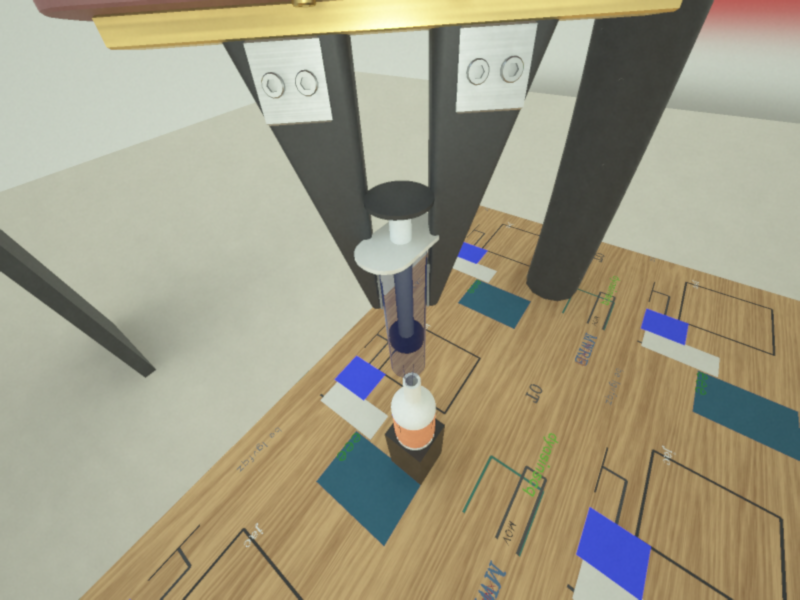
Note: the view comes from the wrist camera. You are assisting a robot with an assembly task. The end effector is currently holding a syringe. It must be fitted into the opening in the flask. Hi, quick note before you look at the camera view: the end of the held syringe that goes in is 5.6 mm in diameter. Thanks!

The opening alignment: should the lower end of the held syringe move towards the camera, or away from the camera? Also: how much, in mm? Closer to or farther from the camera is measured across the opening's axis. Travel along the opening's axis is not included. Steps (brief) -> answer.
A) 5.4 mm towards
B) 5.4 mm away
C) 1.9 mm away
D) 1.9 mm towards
Lower end at [409, 383], opening at [411, 380]
Gap along the axis ≈ 1.0 mm
Pushed straight in, it lands at [409, 383]
Its miss has a component of 3.1 px towards the camera
Scale that way ≈ 1.61 px/mm
Offset = 3.1 / 1.61 = 1.9 mm
Final answer: C
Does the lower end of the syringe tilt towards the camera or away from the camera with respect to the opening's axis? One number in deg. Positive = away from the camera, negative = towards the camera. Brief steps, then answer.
If it were straight, the syringe would be seen about 27° from end-on
It's seen about 28° from end-on
Its tail end leans 28 - 27 = 1° away from the camera, so its lower end points towards the camera
Final answer: -1
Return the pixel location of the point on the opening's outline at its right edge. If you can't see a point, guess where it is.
[418, 380]
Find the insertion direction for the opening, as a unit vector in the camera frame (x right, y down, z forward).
[0.06, 0.67, 0.74]
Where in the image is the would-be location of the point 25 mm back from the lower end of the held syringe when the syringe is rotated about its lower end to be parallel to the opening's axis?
[407, 359]
